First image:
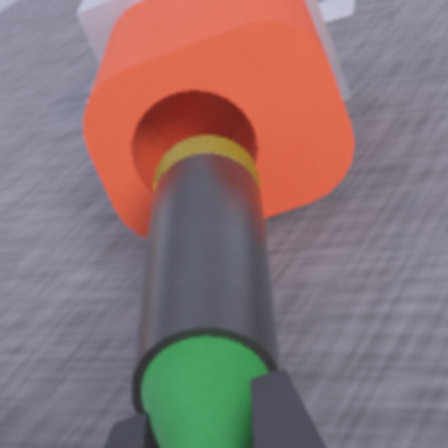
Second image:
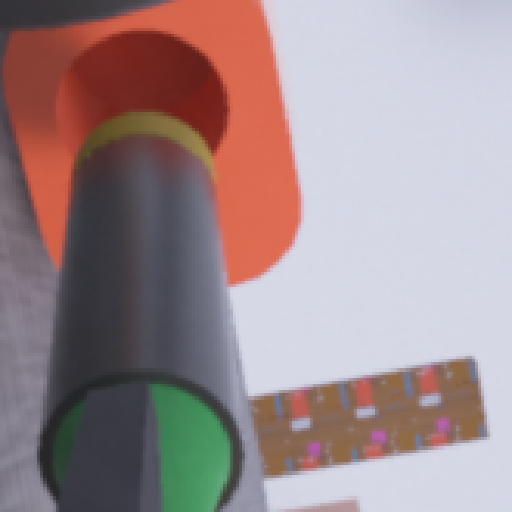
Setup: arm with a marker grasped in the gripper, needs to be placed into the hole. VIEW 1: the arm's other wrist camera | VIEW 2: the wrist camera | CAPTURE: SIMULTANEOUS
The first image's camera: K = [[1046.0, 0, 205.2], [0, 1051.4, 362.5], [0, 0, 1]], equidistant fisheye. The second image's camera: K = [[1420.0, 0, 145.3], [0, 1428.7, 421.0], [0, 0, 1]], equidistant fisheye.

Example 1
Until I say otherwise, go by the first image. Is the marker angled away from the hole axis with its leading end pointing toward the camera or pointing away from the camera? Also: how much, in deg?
0 deg

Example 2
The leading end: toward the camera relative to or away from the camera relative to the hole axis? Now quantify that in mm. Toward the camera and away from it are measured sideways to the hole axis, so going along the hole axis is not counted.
0.5 mm toward

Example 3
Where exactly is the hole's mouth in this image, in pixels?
(194,150)

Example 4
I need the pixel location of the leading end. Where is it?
(207,183)

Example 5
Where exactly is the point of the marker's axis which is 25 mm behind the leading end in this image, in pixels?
(207,247)

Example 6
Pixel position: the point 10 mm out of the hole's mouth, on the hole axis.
(194,169)

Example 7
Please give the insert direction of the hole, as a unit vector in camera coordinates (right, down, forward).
[0.00, -0.54, 0.84]

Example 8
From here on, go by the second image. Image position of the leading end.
(143,176)

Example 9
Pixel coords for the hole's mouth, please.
(142,112)

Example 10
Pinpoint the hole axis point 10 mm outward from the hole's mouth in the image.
(142,138)

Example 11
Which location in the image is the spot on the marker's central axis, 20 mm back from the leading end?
(142,243)

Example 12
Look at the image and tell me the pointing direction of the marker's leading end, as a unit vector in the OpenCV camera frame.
[0.00, -0.54, 0.84]

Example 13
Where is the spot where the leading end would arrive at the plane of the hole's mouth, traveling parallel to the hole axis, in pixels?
(143,128)

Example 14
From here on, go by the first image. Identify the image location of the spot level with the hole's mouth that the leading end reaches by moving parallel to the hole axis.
(206,147)
